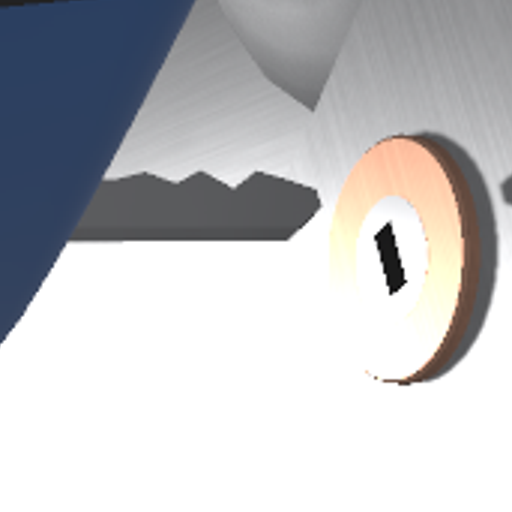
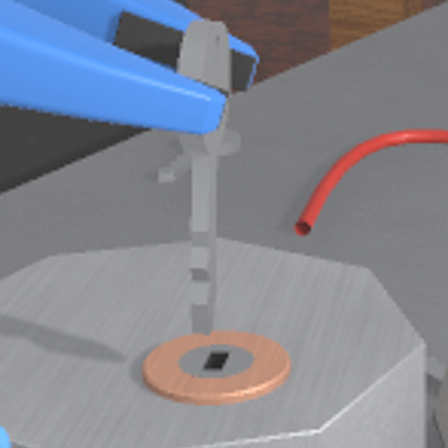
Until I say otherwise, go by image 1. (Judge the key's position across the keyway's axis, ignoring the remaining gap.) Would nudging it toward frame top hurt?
Yes
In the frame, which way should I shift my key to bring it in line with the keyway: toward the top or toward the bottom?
bottom
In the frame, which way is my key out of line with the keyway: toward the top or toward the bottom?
top
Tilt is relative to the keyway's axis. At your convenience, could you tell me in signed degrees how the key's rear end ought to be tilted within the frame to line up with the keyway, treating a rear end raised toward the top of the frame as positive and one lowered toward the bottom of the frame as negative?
+3°
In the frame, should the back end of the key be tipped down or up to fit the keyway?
up
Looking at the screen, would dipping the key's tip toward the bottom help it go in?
Yes
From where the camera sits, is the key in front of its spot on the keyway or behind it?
behind
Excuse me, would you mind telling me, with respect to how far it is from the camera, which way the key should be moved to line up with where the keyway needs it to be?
Nearer the camera
